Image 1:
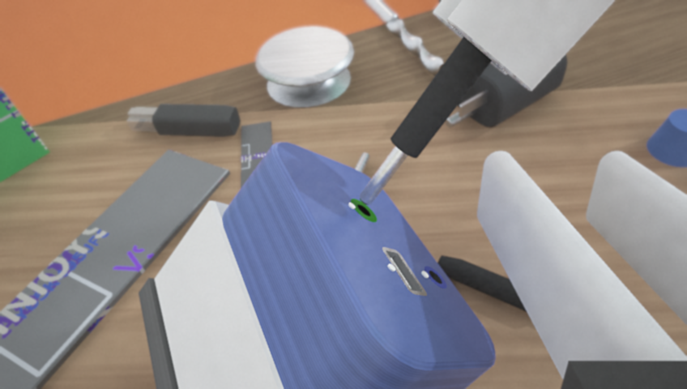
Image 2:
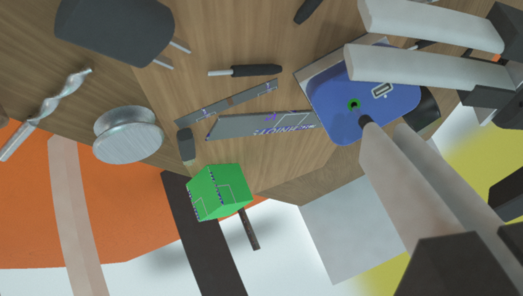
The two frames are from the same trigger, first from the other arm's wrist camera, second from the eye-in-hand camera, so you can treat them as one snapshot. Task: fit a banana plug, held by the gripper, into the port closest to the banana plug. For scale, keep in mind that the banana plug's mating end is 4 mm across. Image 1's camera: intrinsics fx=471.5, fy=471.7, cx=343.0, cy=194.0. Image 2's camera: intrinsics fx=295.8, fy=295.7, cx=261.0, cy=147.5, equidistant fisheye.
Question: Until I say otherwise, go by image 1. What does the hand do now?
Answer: Swing the banana plug's rear end 3.8° right and 3.9° away from the camera, pivoting on its tip. Move the banana plug 1.5 mm right and 0.6 mm away from the camera. Then slide it straight in.
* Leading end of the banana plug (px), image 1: (364, 201)
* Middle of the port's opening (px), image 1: (363, 210)
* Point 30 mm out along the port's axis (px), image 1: (439, 123)
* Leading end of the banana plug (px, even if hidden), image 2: (354, 108)
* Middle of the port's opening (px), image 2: (354, 104)
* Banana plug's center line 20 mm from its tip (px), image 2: (365, 122)
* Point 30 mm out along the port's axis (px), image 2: (369, 121)
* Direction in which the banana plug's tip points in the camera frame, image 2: [-0.04, -0.51, 0.86]
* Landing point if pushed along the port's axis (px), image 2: (353, 107)
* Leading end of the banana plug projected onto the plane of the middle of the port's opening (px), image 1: (359, 207)
